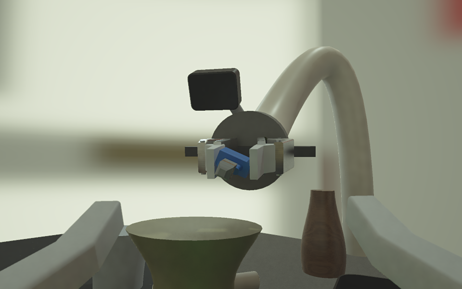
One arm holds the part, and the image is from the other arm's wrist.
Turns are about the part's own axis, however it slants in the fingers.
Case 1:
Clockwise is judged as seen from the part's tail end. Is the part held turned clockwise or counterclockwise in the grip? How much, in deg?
Counterclockwise, 24°

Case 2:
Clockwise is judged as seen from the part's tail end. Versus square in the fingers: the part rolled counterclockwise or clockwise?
Counterclockwise

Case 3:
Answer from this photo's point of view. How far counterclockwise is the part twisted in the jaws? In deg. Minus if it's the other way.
-24

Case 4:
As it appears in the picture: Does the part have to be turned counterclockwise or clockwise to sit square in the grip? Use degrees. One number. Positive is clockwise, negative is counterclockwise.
-24
